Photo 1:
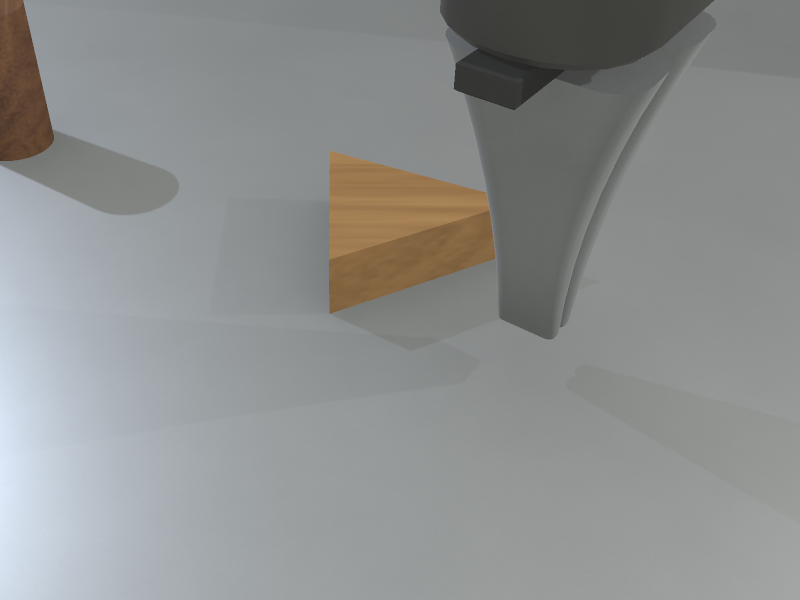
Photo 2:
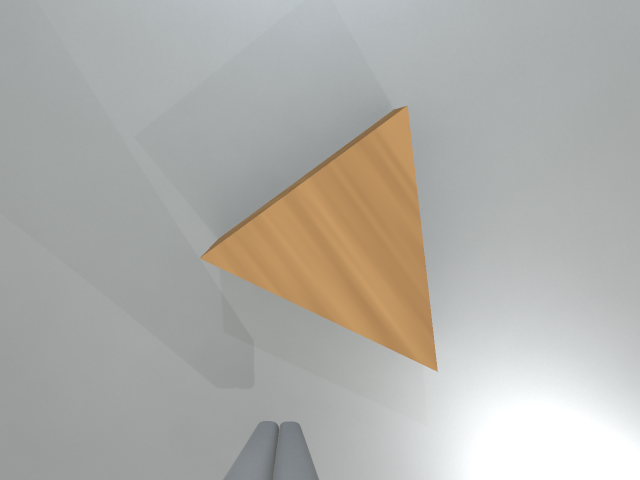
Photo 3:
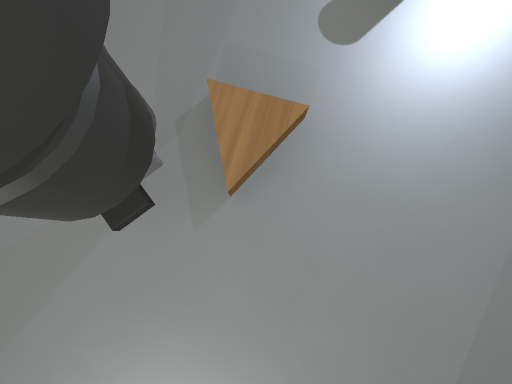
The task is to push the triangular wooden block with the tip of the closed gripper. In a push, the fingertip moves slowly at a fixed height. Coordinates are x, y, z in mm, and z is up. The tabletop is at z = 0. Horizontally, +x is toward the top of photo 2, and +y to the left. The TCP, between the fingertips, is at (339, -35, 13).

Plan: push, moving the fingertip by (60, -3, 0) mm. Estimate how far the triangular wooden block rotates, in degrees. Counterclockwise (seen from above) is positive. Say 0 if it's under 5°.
-35

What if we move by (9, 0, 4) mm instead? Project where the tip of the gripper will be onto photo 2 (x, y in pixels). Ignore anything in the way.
(277, 424)
